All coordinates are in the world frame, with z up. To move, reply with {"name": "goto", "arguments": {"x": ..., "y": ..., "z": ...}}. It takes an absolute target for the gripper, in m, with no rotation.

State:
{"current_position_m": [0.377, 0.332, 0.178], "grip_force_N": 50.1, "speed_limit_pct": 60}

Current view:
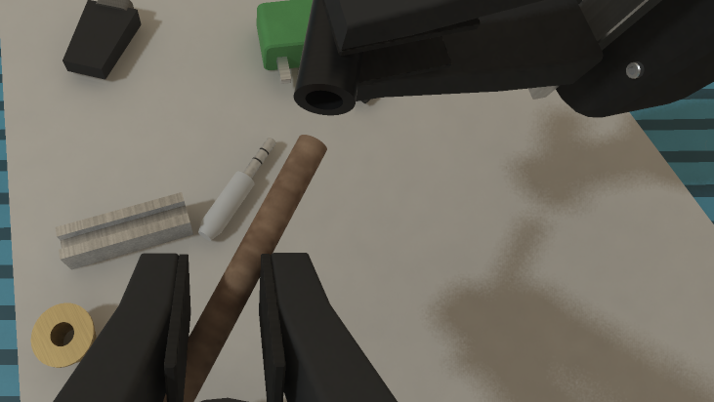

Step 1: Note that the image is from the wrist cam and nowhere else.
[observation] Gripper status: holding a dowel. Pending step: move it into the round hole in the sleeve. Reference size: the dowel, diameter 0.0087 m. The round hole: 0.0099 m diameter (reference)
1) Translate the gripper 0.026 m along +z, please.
{"name": "goto", "arguments": {"x": 0.377, "y": 0.332, "z": 0.204}}
